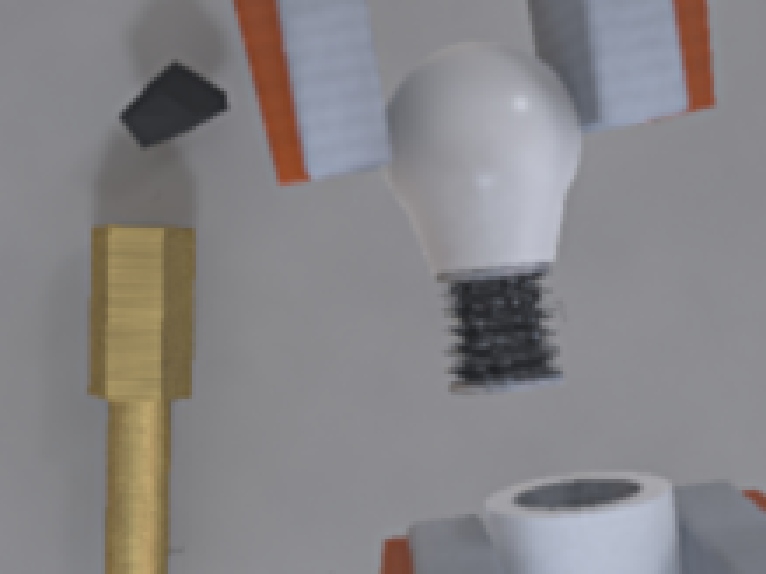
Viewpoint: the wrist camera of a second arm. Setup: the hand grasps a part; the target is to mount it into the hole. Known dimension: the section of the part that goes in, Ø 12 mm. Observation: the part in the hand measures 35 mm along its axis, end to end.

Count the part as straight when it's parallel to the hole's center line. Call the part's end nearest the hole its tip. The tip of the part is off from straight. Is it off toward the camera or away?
toward

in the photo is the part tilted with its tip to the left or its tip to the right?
left
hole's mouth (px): [576, 493]
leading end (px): [506, 388]
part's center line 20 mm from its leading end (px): [484, 189]
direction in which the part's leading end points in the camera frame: [0.11, 0.99, -0.02]
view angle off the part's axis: 85 degrees
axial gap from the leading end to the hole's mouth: 11.4 mm
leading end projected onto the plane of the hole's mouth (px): [522, 499]
